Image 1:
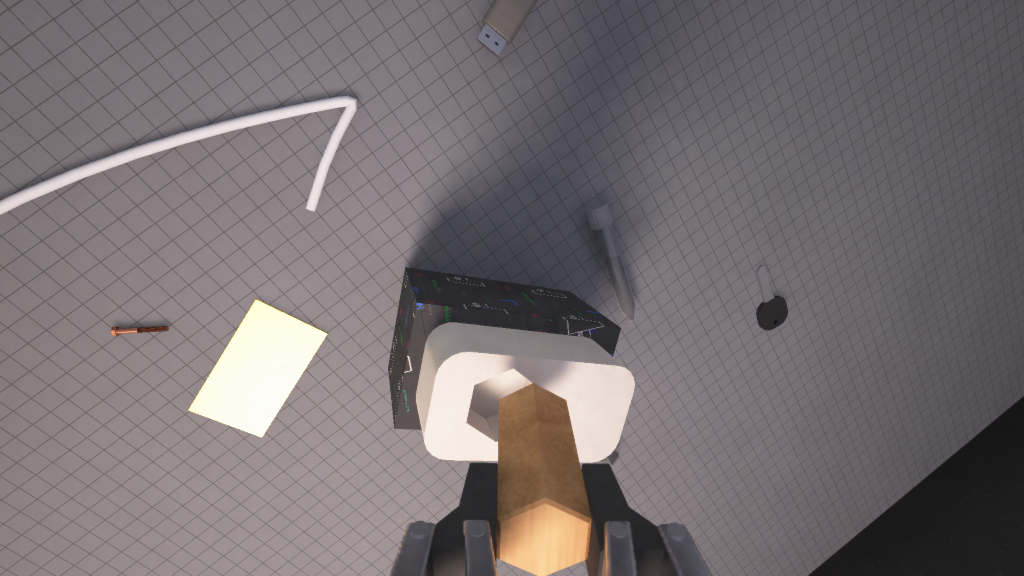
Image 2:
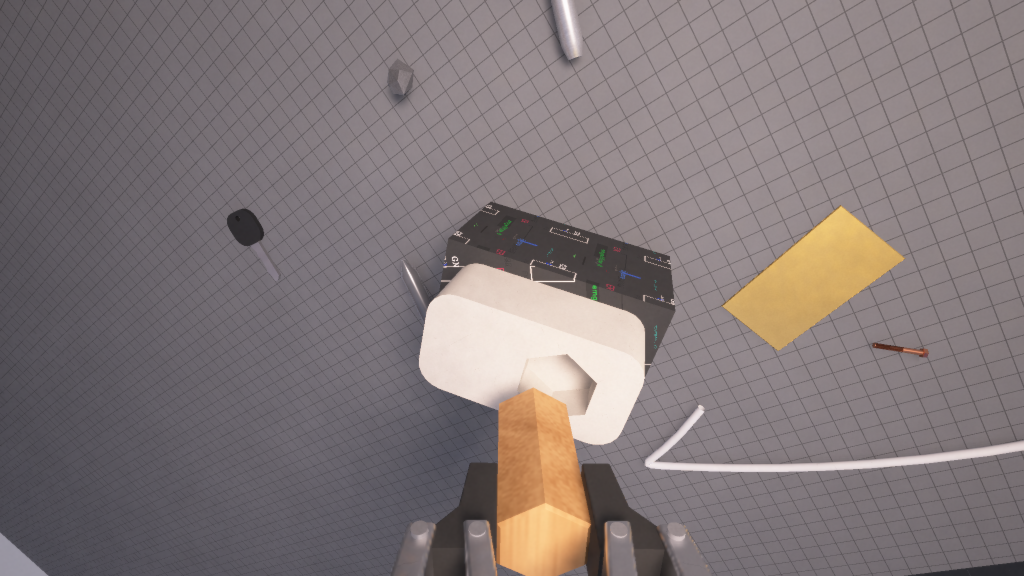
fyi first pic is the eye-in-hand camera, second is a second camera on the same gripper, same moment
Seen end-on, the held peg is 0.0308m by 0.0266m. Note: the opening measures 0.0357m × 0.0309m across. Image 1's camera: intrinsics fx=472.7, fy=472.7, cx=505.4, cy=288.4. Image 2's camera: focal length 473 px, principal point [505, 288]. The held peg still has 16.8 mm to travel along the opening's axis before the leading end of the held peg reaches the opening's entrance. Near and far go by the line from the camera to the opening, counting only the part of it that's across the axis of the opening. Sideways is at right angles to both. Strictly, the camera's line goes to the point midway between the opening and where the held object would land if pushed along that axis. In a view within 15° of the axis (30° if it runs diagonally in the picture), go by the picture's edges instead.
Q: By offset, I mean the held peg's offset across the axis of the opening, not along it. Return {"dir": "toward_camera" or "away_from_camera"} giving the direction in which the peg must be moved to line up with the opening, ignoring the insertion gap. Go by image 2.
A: {"dir": "toward_camera"}
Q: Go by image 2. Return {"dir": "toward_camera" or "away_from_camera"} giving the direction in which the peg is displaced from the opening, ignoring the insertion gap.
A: {"dir": "away_from_camera"}
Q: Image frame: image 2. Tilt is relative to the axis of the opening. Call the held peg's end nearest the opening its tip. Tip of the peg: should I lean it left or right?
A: Right.
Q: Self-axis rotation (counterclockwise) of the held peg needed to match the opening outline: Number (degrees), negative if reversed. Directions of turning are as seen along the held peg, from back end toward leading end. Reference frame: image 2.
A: -13
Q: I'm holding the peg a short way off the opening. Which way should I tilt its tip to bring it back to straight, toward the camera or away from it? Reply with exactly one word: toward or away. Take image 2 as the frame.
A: toward
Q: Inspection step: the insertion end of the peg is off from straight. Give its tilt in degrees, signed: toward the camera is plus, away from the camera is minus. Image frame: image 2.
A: -8°
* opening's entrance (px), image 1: [504, 406]
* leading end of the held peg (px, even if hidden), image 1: [531, 414]
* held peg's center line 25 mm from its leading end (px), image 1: [535, 457]
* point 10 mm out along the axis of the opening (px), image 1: [510, 418]
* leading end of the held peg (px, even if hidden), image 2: [531, 418]
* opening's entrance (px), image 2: [555, 387]
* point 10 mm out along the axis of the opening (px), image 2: [551, 401]
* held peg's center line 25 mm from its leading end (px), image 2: [535, 462]
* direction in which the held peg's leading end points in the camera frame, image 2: [0.00, -0.36, 0.93]
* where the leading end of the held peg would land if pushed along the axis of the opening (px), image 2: [540, 393]
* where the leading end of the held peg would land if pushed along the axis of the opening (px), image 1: [519, 394]
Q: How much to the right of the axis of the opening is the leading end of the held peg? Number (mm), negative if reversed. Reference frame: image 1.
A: +8.2
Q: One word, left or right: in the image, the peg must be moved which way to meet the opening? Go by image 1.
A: left
